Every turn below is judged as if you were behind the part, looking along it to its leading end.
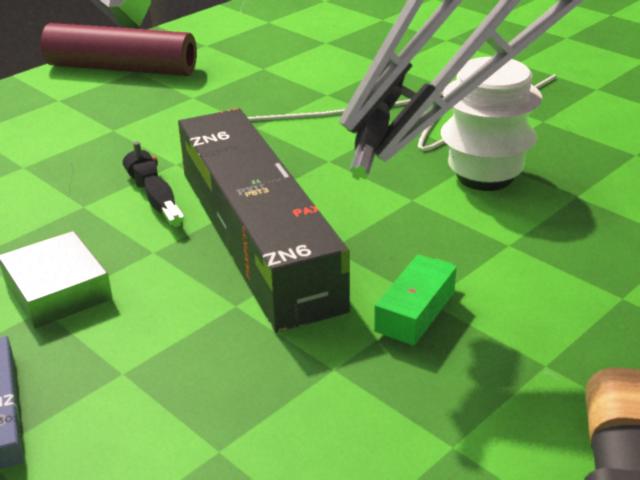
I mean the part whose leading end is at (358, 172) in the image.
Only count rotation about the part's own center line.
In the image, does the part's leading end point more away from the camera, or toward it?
Toward
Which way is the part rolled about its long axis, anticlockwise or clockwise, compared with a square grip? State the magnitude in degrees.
Clockwise, 15.9 deg
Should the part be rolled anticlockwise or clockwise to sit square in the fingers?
Anticlockwise
